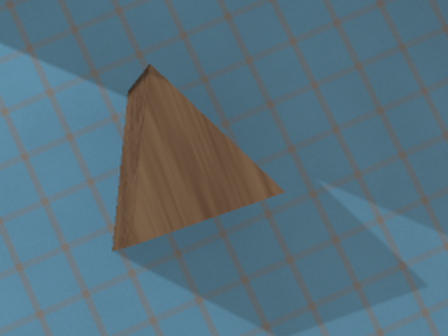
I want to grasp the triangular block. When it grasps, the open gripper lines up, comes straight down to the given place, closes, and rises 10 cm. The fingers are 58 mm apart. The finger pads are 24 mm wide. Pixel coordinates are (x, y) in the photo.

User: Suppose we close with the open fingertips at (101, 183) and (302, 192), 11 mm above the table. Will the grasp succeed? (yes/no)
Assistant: yes
